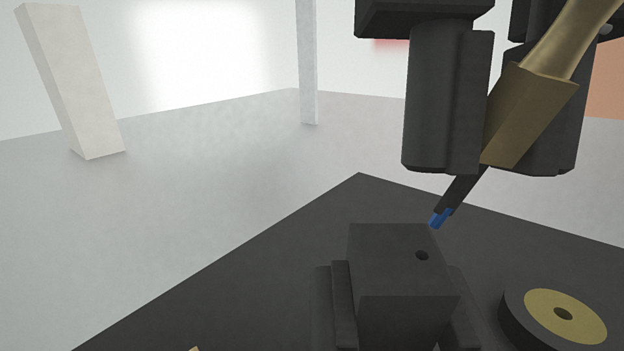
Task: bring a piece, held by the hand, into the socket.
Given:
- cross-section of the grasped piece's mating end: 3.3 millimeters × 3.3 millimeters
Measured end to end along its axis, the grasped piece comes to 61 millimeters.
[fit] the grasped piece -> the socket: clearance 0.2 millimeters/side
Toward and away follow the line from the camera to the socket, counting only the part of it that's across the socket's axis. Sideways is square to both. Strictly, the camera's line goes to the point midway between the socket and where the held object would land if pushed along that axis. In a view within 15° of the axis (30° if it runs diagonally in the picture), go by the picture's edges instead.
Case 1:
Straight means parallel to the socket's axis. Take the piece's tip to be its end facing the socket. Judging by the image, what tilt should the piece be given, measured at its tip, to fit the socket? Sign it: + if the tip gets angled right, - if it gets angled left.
12°
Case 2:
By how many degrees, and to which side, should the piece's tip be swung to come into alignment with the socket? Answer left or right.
12 degrees, right
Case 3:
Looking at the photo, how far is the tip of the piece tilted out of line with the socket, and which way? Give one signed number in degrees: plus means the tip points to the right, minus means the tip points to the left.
-12°
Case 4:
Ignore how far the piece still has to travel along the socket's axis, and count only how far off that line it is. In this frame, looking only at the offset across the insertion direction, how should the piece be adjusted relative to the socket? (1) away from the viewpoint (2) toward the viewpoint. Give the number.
2
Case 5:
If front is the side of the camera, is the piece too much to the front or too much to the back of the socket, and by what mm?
Too much to the back, 3 mm.
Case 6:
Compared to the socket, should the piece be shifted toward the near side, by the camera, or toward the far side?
Toward the near side, 3 mm.
